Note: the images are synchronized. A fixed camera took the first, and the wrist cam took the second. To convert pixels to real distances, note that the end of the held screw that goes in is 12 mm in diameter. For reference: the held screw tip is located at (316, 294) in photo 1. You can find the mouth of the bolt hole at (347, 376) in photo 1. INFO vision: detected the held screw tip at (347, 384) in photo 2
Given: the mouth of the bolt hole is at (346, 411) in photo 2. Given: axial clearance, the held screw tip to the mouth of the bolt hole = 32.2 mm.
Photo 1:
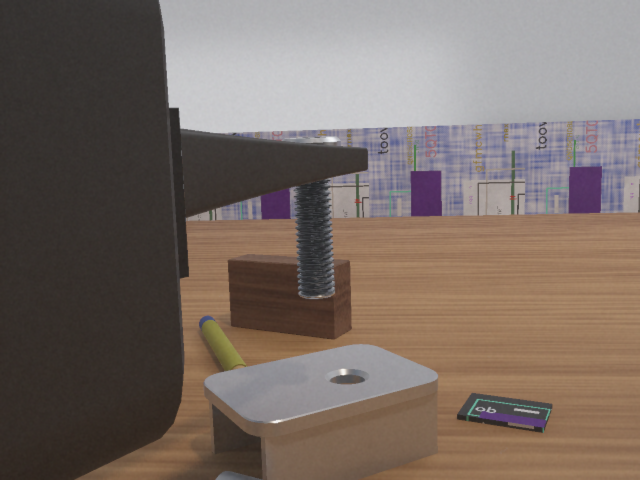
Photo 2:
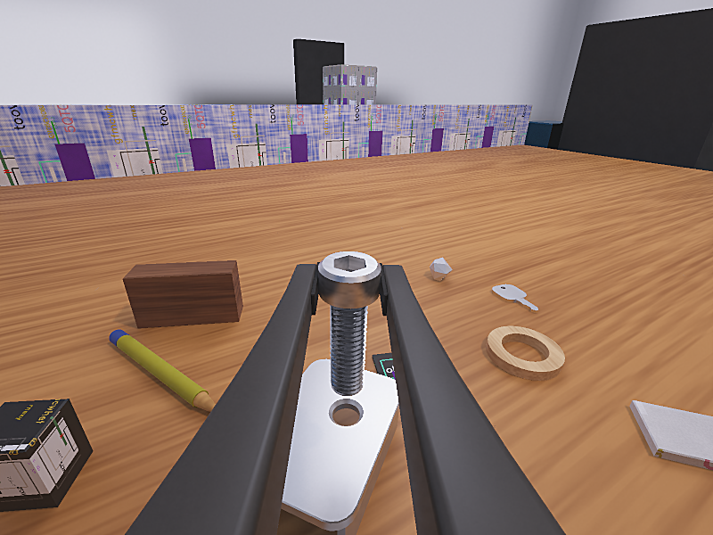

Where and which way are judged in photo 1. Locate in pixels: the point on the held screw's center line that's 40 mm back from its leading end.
(311, 167)

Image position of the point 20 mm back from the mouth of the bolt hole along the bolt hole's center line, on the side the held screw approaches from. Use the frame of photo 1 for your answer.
(345, 319)

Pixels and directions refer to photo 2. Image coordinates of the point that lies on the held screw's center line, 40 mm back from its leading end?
(349, 288)

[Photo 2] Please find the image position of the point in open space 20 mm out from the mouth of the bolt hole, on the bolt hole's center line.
(346, 377)

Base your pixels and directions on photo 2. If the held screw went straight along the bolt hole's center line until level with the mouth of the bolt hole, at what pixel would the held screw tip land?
(346, 445)

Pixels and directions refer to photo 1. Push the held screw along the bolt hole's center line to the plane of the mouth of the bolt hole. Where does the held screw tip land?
(319, 391)

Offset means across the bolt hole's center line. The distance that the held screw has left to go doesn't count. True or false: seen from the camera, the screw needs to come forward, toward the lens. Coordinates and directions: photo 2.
False

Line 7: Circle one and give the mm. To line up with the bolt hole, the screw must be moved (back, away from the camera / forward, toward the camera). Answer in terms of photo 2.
Back, away from the camera, 16.5 mm

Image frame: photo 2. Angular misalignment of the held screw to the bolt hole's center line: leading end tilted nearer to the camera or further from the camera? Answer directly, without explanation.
Further

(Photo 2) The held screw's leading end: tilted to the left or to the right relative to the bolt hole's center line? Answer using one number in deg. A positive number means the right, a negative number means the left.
-1

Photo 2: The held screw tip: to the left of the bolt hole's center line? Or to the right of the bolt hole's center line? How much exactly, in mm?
Right, 0.3 mm

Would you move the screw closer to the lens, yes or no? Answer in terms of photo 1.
No
